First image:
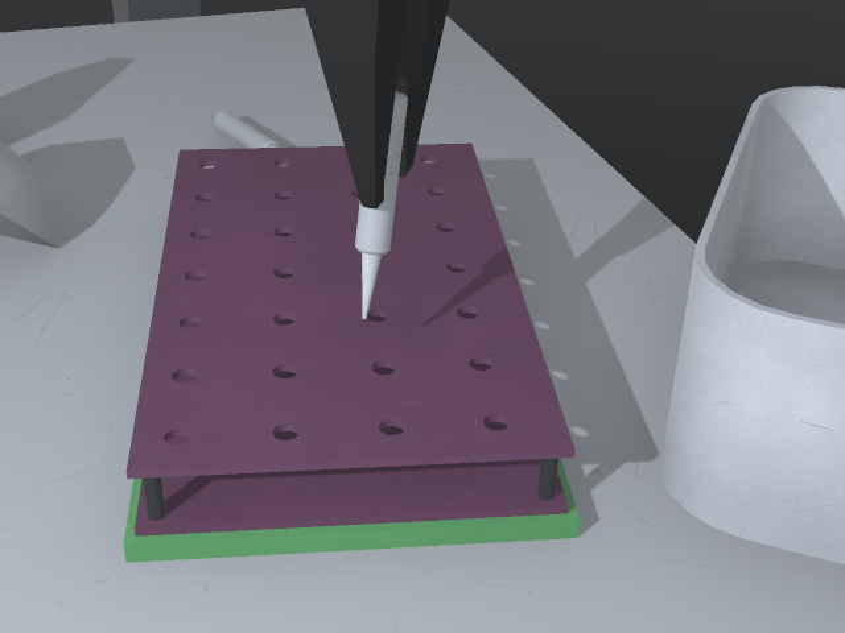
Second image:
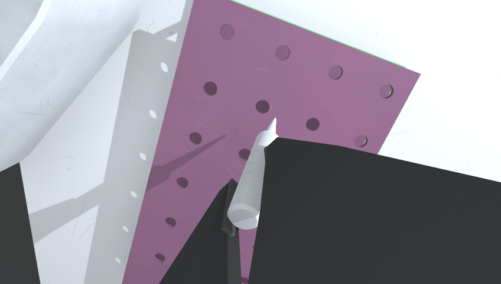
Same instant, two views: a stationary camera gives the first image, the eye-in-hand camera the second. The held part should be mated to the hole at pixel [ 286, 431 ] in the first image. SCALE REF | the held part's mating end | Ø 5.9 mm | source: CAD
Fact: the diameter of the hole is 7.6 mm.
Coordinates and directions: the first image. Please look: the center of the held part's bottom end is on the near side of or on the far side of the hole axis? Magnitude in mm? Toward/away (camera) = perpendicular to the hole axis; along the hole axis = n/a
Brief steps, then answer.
The first image: tip at (364, 318), hole at (286, 431)
The second image: tip at (275, 118), hole at (335, 72)
Let g be the gap along the axis, d the offset away from the first image's camera, and s the offset to the right in the first image
s ≈ 23.2 mm
In the first image it looks 31.8 mm out along the axis: 0.79 g + 0.61 d - 0.03 s = 31.8
In the second image it looks 29.1 mm across the axis (down is positive): 1.0 d - 0.05 s = 29.1
Solving: g = 17.8 mm, d = 30.3 mm
Final answer: Far side, 30.3 mm
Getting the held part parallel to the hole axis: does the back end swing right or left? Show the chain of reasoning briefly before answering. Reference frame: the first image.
Tip at (364, 318)
30 mm back along its center line: (375, 219)
If it were straight, that would be at (363, 228)
The difference has a component of 13.0 px right
At about 3.53 px/mm, that's 13.0 / 3.53 = 3.7 mm
Its back end leans asin(3.7 / 30) = 7° that way, so its tip points left
Final answer: Left
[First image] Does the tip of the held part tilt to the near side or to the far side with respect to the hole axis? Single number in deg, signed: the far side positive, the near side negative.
-15
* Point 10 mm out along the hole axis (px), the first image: (284, 402)
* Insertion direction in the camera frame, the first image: [-0.02, 0.85, 0.53]
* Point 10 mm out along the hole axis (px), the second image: (341, 74)
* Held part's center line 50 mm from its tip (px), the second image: (254, 183)
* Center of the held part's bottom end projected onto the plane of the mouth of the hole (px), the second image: (272, 110)
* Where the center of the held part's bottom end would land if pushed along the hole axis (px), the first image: (364, 367)
